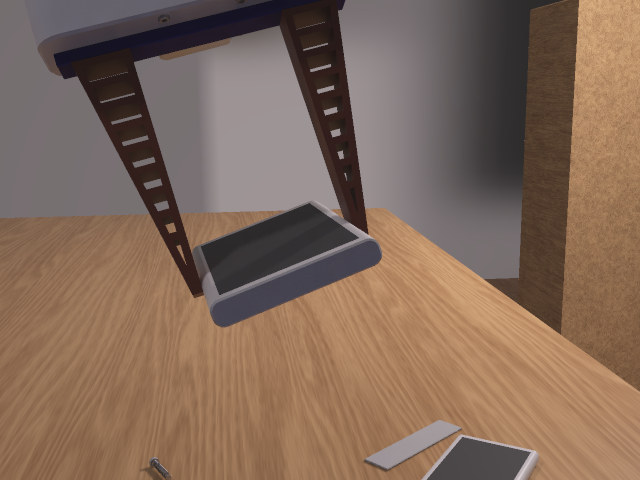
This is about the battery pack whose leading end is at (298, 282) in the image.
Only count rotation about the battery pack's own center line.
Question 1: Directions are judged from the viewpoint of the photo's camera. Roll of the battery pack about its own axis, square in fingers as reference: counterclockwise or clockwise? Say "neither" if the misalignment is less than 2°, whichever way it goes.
counterclockwise
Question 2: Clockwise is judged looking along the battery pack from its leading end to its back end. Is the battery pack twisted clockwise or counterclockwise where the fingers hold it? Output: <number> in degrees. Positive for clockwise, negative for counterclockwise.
-5
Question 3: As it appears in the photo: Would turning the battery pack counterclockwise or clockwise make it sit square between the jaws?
clockwise
